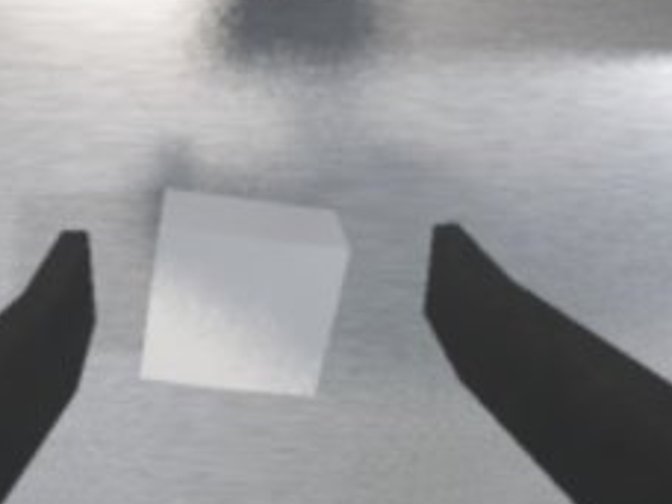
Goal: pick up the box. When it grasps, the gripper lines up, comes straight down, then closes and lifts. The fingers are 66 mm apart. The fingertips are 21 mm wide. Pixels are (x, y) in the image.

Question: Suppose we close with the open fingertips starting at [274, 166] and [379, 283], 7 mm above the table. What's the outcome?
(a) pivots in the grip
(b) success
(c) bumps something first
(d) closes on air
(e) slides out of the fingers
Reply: e
